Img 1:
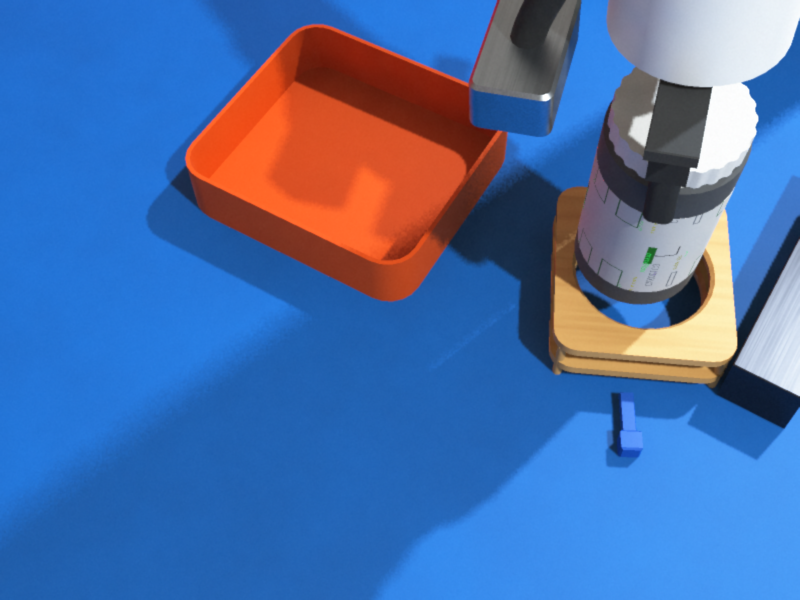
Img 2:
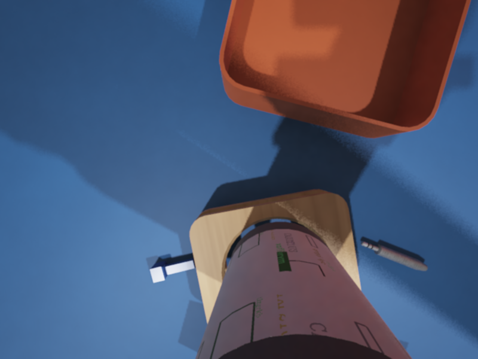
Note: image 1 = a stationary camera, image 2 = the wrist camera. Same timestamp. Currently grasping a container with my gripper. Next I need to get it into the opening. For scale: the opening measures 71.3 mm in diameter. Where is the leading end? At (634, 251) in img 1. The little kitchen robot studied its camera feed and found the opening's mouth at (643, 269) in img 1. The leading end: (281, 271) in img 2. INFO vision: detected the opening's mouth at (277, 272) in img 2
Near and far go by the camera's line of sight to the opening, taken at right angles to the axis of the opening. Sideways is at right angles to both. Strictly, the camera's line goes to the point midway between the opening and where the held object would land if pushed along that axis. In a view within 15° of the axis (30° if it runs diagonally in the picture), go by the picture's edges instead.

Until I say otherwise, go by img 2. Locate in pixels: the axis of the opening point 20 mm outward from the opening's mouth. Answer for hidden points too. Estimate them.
(283, 288)
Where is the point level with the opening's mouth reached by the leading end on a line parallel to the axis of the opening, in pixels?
(277, 261)
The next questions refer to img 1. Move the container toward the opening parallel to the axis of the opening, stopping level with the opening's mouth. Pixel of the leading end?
(629, 267)
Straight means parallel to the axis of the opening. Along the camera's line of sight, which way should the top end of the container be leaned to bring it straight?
Away from the camera
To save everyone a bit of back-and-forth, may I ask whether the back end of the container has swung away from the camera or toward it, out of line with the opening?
Toward
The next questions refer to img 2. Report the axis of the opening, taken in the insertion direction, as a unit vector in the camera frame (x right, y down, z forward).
[0.00, -0.07, 1.00]
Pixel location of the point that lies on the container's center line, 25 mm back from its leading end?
(284, 296)
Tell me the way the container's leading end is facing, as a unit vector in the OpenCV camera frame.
[0.11, -0.08, 0.99]
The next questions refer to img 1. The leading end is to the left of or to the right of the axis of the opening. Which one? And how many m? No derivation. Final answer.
Left, 0.0070 m
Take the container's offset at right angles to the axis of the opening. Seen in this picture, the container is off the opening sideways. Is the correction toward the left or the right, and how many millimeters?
Toward the right, 7.0 mm
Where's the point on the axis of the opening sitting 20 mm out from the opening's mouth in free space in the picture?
(650, 247)
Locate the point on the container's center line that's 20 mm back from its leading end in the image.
(641, 233)
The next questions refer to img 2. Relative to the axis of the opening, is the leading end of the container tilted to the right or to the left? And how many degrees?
Right, 7°
